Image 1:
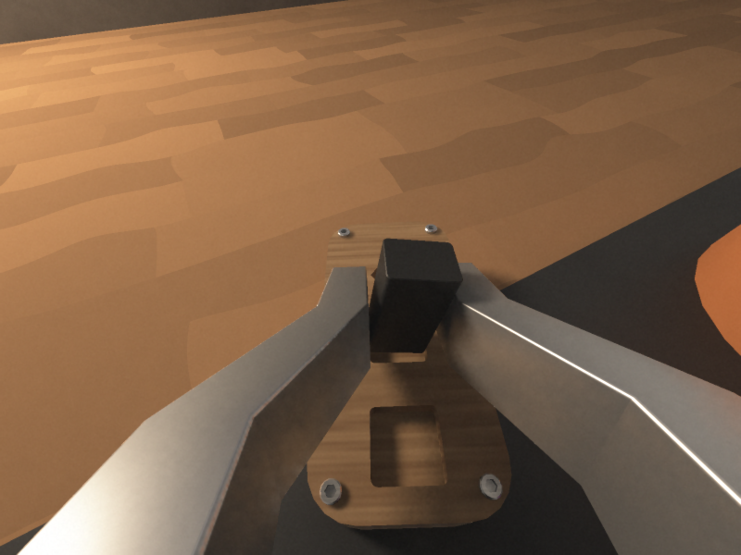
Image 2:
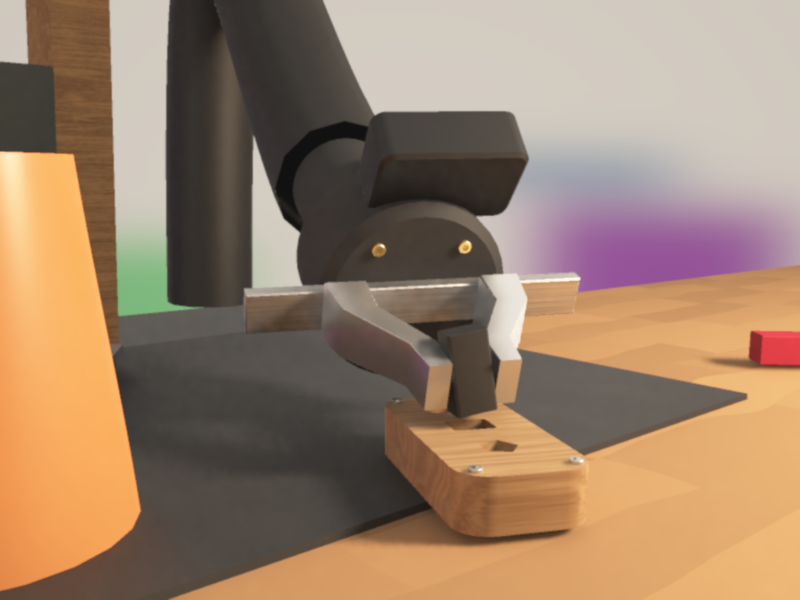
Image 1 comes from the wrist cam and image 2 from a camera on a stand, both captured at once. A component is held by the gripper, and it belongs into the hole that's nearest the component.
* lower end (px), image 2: [472, 410]
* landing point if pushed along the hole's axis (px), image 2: [472, 424]
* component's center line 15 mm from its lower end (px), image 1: [407, 299]
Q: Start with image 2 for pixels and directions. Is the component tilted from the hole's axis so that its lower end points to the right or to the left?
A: right
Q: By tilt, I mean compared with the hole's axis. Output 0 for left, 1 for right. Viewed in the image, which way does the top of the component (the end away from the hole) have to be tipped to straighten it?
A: 1
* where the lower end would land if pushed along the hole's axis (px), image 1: [394, 343]
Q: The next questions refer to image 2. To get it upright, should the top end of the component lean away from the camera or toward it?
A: away
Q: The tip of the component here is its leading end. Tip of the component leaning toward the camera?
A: No
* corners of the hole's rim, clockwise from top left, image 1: [368, 325], [422, 323], [428, 361], [369, 363]
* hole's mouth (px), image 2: [470, 424]
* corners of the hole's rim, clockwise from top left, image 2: [443, 421], [484, 418], [497, 427], [454, 431]
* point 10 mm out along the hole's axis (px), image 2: [471, 395]
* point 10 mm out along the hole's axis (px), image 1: [398, 322]
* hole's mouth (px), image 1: [397, 342]
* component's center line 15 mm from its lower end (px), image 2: [466, 366]
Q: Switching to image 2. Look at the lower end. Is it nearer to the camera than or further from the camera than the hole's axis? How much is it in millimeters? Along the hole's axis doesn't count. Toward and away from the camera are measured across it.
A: 0.5 mm further
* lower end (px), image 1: [394, 333]
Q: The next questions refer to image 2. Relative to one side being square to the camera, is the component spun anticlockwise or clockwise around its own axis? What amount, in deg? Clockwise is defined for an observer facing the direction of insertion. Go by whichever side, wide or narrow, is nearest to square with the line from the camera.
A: 20.0° anticlockwise
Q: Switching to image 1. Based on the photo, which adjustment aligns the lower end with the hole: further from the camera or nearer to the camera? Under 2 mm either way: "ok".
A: ok
